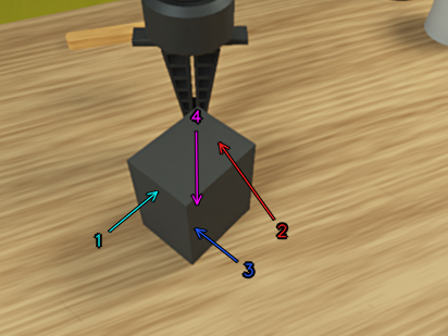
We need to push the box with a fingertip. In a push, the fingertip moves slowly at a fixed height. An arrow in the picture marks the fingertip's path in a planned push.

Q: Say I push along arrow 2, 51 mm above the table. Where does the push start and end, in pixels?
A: From [273, 218] to [219, 143]

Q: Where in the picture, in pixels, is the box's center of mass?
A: [195, 187]

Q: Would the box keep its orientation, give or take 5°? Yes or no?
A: No
